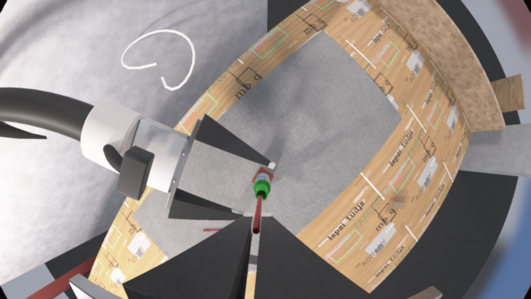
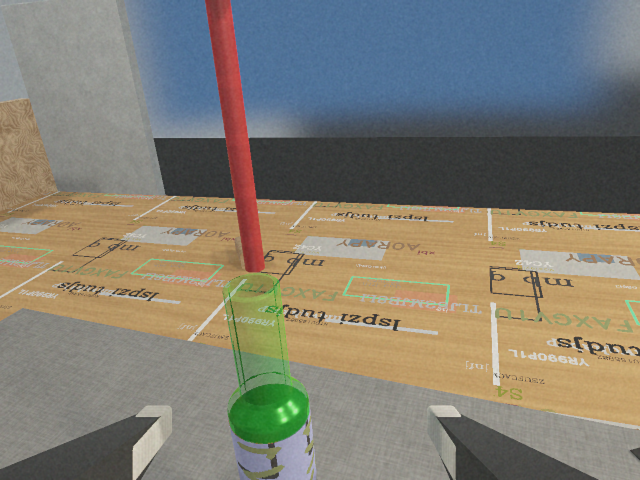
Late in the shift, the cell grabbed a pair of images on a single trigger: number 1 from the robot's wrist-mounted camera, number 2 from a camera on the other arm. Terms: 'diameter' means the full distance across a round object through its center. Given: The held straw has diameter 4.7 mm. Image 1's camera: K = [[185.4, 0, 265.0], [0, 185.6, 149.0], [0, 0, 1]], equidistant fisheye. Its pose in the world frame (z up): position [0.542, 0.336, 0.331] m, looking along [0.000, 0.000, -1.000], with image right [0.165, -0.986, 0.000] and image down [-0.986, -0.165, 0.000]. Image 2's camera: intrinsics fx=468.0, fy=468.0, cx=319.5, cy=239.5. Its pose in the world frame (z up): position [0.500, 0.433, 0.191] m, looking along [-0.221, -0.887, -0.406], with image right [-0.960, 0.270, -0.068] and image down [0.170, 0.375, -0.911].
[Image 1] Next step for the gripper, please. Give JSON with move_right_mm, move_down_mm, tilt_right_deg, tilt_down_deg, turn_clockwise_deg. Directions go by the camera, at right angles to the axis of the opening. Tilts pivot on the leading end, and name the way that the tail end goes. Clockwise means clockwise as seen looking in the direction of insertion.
{"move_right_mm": 1.4, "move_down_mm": -1.3, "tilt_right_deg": 0, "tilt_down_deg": 0, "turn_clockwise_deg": 0}
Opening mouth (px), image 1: (261,195)
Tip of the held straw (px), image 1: (260,197)
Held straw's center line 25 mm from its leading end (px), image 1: (259,204)
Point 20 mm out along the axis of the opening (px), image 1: (260,200)
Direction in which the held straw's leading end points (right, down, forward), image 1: [0.00, 0.00, 1.00]
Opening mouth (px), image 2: (251,285)
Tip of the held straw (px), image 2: (255,267)
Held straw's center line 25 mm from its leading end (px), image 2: (240,164)
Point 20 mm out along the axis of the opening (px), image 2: (239,207)
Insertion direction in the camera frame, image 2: [0.07, 0.91, 0.41]
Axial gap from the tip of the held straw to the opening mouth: 5 mm
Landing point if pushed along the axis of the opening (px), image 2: (257,286)
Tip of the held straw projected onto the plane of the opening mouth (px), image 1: (260,196)
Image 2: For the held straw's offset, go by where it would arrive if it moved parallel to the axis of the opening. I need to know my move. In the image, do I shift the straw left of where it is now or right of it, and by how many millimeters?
Left of it, 2 mm
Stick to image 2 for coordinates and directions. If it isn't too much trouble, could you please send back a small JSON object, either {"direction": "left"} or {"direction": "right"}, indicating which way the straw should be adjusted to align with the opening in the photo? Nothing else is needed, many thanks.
{"direction": "left"}
